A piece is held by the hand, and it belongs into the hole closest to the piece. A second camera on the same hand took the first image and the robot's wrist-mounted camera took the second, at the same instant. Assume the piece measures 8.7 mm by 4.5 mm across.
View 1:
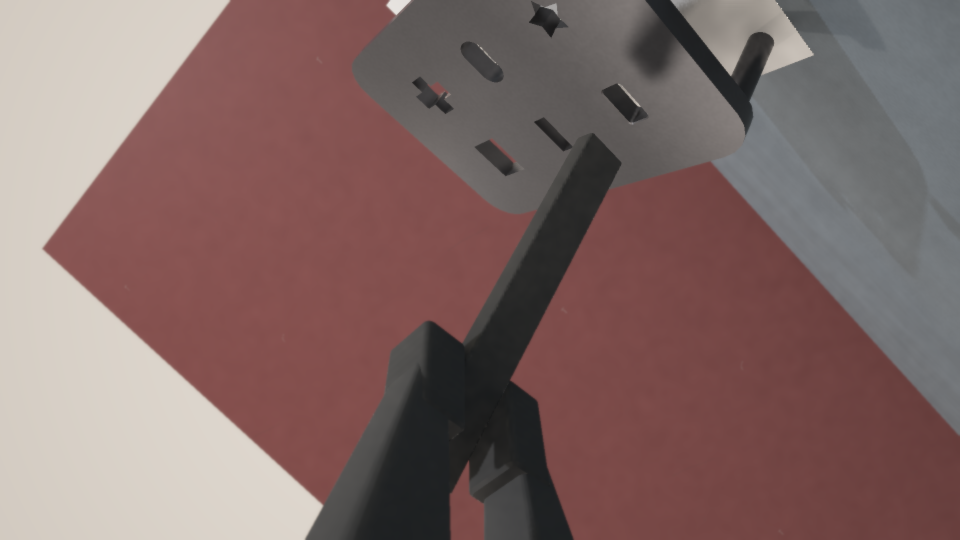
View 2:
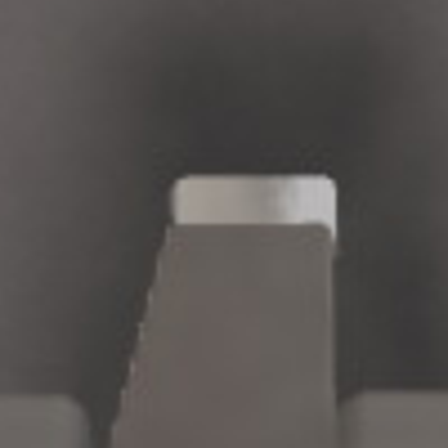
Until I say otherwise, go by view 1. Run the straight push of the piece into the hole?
Yes. It's lined up and straight, so guide it straight in.
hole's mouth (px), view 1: (624, 104)
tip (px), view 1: (599, 150)
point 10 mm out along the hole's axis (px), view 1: (604, 142)
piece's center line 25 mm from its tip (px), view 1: (541, 259)
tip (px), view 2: (249, 264)
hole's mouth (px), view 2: (254, 220)
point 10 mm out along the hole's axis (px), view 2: (249, 257)
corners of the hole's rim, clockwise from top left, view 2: (172, 178), (335, 176), (335, 263), (174, 264)
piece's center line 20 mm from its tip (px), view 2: (238, 356)
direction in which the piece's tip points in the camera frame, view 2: [0.09, -0.22, 0.97]
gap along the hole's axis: 11.9 mm
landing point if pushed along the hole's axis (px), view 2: (254, 220)
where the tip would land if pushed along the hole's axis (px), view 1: (624, 104)
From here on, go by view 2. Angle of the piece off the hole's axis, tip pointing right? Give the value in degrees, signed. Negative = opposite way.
0
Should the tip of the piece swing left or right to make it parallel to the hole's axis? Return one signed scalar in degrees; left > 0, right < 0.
0
